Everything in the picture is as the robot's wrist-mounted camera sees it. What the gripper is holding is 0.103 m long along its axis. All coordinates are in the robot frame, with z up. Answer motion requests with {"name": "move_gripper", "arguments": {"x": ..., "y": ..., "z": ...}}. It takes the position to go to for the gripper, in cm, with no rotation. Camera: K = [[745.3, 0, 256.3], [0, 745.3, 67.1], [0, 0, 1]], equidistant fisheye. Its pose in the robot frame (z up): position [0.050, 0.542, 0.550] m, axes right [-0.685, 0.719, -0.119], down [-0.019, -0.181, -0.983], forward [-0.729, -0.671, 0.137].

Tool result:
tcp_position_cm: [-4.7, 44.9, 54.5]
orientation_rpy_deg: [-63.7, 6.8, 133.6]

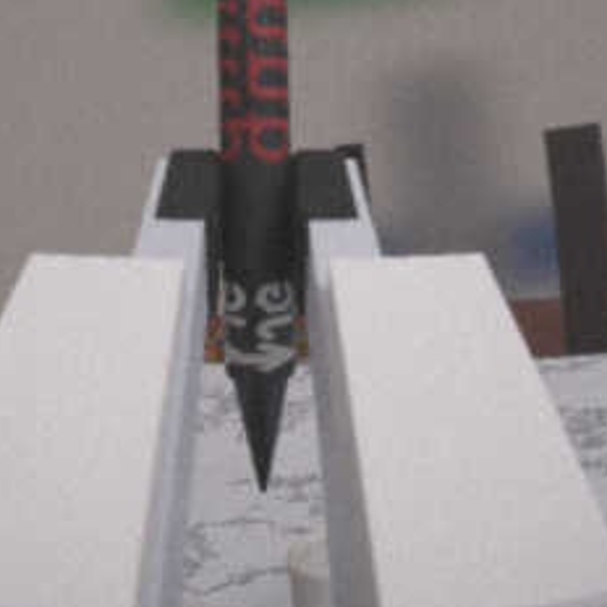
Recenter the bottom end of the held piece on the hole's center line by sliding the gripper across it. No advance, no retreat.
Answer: {"name": "move_gripper", "arguments": {"x": -5.0, "y": 46.4, "z": 54.5}}
